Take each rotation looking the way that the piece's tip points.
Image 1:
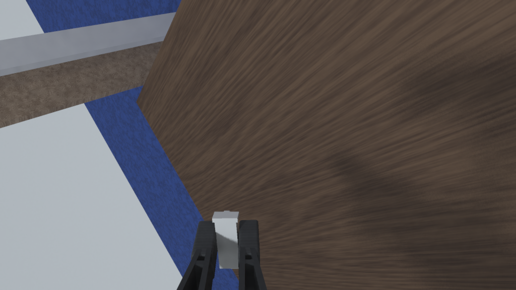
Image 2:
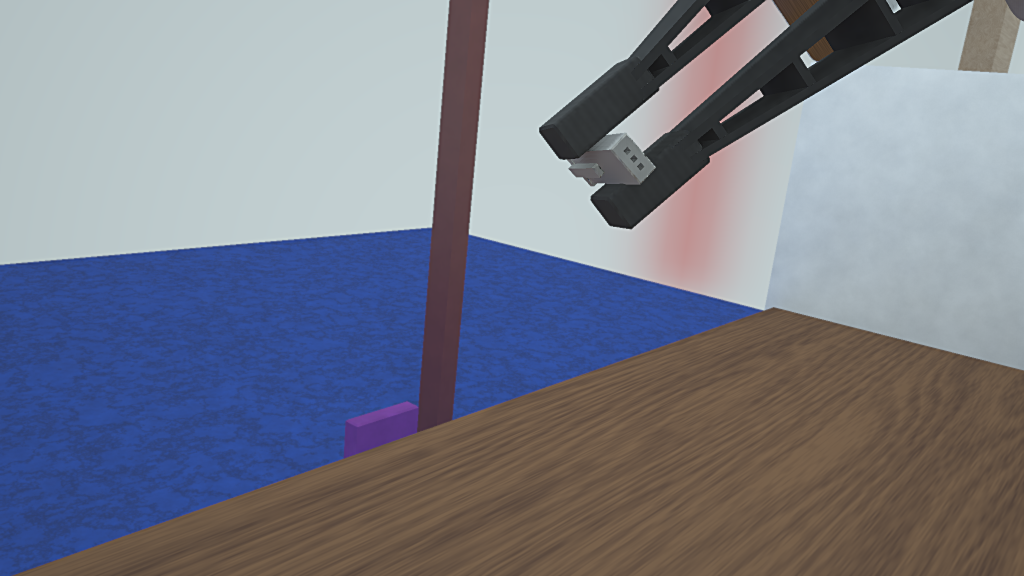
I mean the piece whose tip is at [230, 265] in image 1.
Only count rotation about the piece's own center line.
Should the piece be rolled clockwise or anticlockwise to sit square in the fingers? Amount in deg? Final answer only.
Anticlockwise, 5.9°

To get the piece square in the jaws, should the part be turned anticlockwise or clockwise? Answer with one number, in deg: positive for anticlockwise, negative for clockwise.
5.9
